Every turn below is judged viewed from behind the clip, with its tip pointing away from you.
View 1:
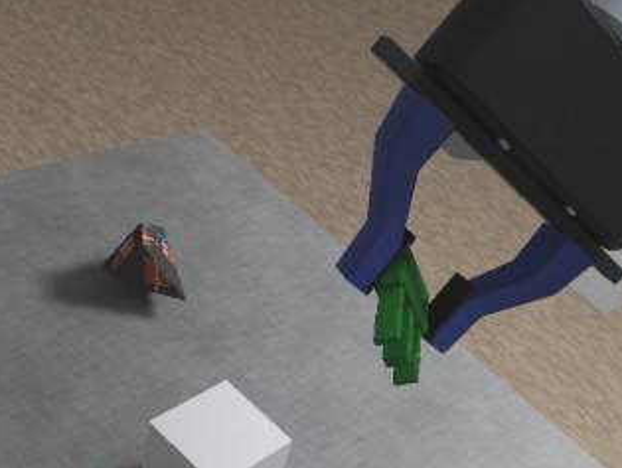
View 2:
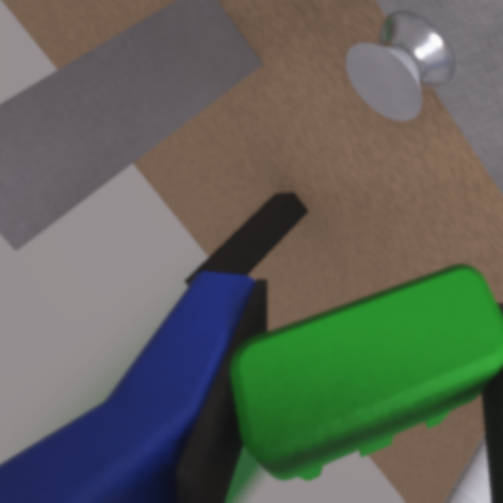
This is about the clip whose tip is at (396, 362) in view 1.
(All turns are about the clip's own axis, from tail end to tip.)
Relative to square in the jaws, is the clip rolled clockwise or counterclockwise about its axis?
Counterclockwise
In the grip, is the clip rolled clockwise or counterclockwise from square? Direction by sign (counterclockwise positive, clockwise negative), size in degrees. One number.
+25.5
